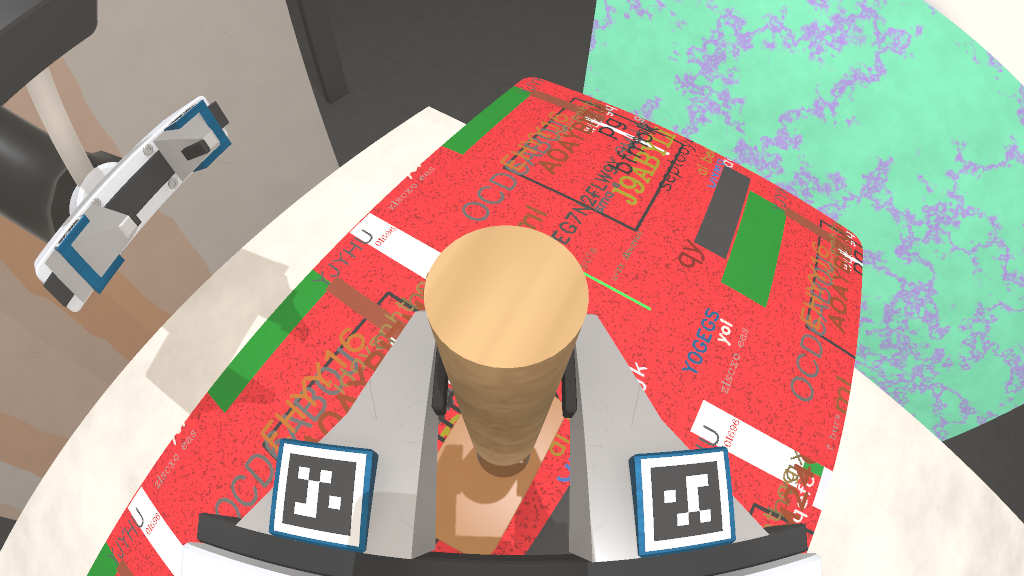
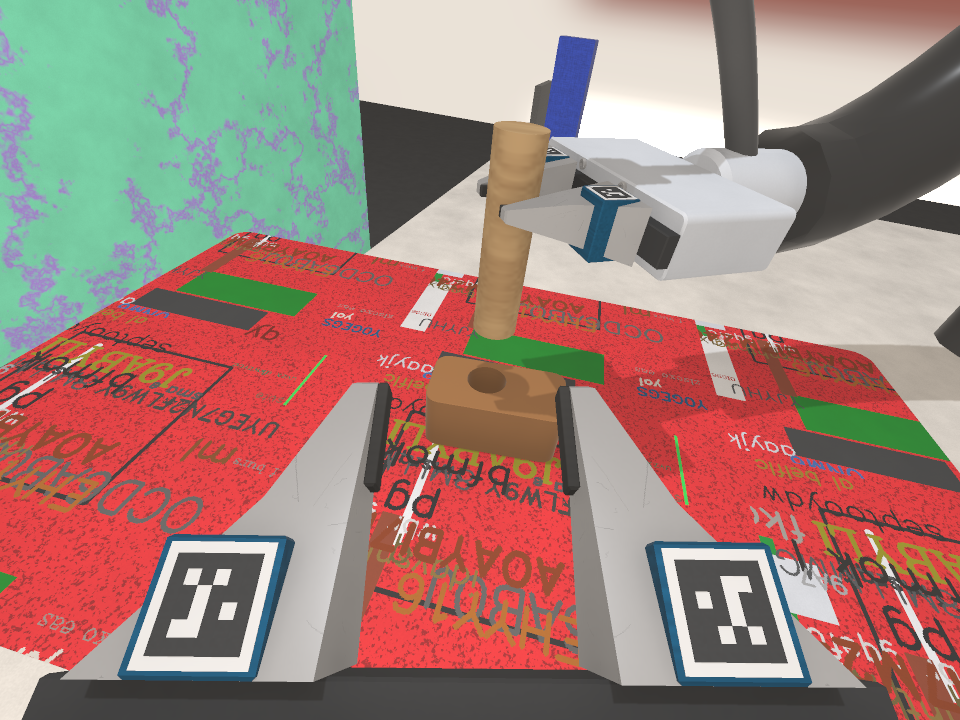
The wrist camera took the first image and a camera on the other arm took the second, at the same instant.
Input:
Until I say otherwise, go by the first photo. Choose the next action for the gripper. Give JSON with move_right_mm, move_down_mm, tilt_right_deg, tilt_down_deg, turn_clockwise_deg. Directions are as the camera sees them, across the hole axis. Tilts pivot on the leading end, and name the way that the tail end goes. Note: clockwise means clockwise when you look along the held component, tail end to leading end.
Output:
{"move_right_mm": 0.0, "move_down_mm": 0.0, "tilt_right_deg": 0, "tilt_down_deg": 0, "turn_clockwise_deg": 0}
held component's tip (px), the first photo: (503,433)
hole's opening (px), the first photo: (503,451)
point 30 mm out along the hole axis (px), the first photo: (503,438)
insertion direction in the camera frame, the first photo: [-0.02, 0.52, 0.86]
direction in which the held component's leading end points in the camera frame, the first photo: [-0.02, 0.52, 0.86]
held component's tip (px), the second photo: (494,327)
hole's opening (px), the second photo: (486,379)
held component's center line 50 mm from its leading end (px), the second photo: (506,239)
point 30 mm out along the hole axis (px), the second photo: (492,339)
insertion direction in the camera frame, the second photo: [-0.09, 0.77, 0.63]
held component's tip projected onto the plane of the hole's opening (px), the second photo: (486,379)
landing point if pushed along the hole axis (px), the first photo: (503,451)

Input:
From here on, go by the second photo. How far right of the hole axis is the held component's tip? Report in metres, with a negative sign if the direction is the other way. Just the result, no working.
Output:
0.0000
